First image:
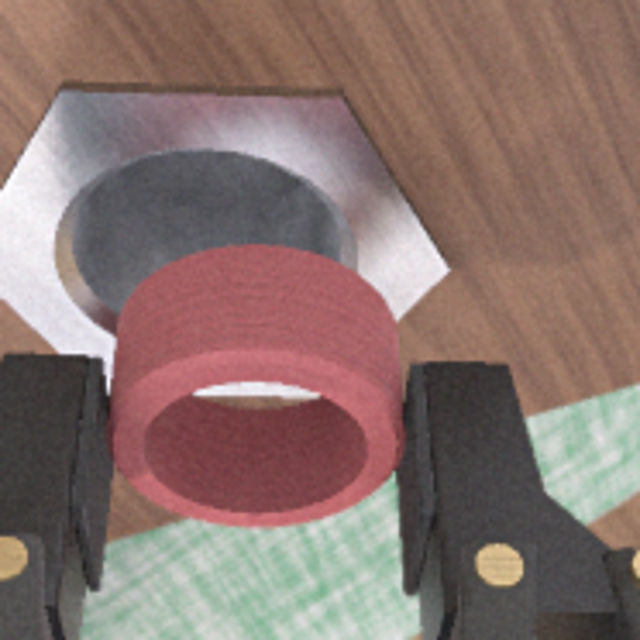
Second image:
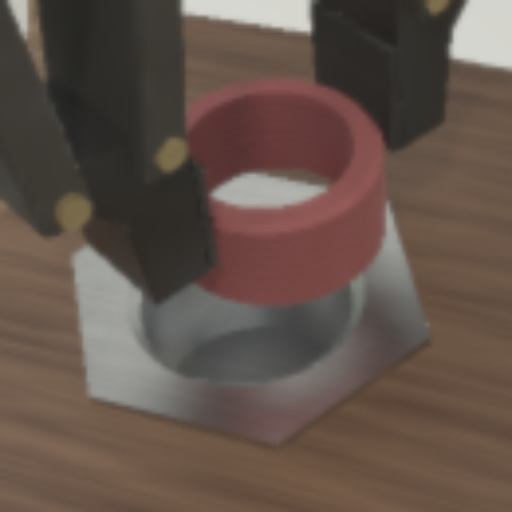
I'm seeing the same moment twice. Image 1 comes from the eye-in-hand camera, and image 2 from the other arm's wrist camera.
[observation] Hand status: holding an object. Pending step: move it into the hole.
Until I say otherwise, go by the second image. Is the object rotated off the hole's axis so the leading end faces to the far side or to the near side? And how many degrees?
0 degrees

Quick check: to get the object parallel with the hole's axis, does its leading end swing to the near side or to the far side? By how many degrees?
0 degrees

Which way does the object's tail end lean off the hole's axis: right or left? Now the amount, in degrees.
0 degrees

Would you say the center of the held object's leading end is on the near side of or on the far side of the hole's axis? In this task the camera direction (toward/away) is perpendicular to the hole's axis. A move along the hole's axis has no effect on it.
Far side

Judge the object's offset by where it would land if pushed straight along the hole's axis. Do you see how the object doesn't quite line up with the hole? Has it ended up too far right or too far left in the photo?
It's ended up too far right.

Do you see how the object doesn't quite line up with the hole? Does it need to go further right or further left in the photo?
It needs to go further left.

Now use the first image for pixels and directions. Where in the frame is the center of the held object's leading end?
(257, 344)

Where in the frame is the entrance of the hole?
(206, 265)

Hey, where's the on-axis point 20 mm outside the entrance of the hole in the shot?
(199, 389)

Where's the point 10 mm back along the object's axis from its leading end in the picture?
(256, 410)

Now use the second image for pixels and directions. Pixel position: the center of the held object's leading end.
(276, 224)

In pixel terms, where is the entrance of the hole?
(244, 293)

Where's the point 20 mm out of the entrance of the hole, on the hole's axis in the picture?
(232, 203)

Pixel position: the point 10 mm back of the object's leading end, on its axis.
(271, 177)

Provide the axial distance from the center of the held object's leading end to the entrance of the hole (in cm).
1.2

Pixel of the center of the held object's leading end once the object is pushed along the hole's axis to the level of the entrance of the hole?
(281, 276)

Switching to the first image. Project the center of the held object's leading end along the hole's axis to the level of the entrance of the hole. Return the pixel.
(259, 273)
